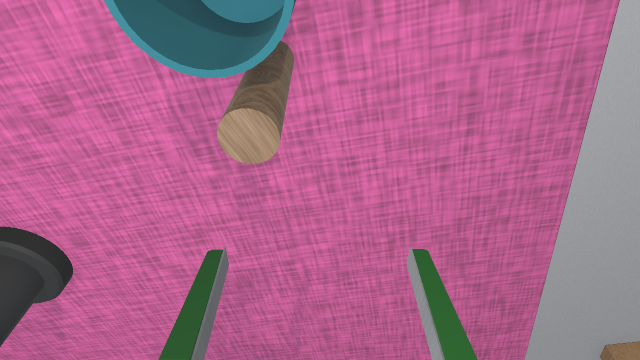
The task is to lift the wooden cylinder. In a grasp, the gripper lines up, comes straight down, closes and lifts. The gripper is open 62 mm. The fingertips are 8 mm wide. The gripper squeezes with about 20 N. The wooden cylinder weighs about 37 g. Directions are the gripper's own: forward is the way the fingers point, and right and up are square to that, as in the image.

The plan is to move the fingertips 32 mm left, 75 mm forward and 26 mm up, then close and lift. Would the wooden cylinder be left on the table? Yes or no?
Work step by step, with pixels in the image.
Open fingertips: (185, 99) and (316, 99)
Their height above the table: 86 mm
Way in: clear.
The fingers overlap it by 25 mm from their tips.
Width at the pads: 25 mm
Once gripped, the pads press on it about 15° from head-on.
Weight: about 37 g
Center of mass: (264, 89), 7 mm horizontally from the middle of where it's gripped
The pads can hold that.
Answer: No
